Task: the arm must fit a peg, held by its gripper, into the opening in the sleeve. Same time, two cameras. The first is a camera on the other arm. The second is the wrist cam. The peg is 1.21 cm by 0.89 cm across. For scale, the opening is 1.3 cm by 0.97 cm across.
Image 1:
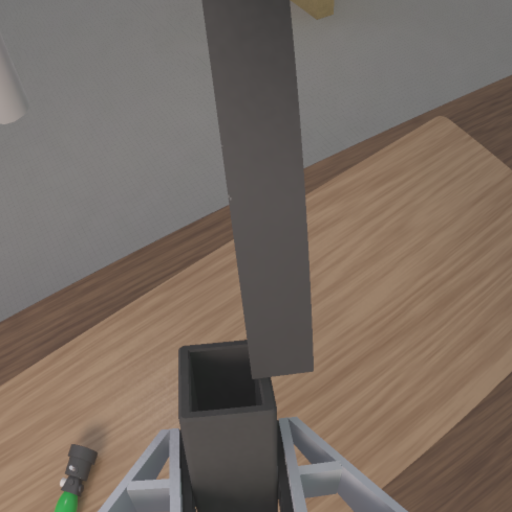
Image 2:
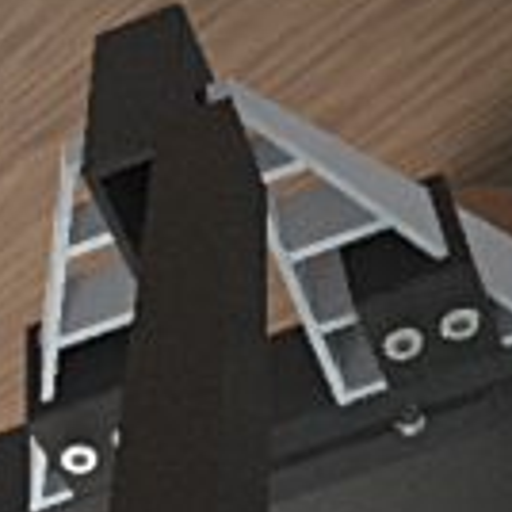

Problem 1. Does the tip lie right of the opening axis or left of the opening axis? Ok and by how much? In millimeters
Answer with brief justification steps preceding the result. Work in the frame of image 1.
Tip at x=278, y=348, opening at x=224, y=375
Gap along the axis ≈ 0.4 mm
Pushed straight in, it lands at x=278, y=350
Its miss has a component of 55.9 px right
Scale that way ≈ 6.77 px/mm
Offset = 55.9 / 6.77 = 8.3 mm
=> right, 8.3 mm

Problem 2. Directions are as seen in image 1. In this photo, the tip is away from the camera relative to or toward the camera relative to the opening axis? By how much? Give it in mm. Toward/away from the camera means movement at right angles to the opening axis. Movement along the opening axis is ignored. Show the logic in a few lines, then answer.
Image 1: tip at x=278, y=348, opening at x=224, y=375
Image 2: tip at x=212, y=154, opening at x=159, y=210
Let g be the gap along the axis, d the offset away from image 1's camera, and s the offset to the right in image 1
s ≈ 8.3 mm
In image 1 it looks 3.2 mm out along the axis: 0.75 g + 0.66 d - 0.05 s = 3.2
In image 2 it looks -6.5 mm out along the axis: 0.45 g - 0.84 d - 0.3 s = -6.5
Solving: g = 0.4 mm, d = 5.0 mm
=> away, 5.0 mm

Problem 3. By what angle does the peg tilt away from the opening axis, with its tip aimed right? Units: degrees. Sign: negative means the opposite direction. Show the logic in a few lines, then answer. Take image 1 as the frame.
Tip at x=278, y=348
30 mm back along its center line: x=260, y=160
If it were straight, that would be at x=273, y=158
The difference has a component of 13.2 px left
At about 8.11 px/mm, that's 13.2 / 8.11 = 1.6 mm
Its rear end leans asin(1.6 / 30) = 3° that way, so its tip points right
=> 3

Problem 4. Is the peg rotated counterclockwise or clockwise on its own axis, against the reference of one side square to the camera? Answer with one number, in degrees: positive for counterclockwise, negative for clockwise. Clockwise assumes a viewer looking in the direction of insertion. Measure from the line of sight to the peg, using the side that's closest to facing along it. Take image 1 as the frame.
3
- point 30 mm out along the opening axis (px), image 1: x=205, y=180
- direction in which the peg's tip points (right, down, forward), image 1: [0.12, 0.84, 0.53]
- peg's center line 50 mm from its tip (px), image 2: x=199, y=403
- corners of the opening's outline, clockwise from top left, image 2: x=98, y=178, x=175, y=148, x=218, y=241, x=143, y=269
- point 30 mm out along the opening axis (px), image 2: x=158, y=343
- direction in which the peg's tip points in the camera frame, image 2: [0.01, -0.59, 0.81]
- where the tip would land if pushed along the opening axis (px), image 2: x=212, y=152
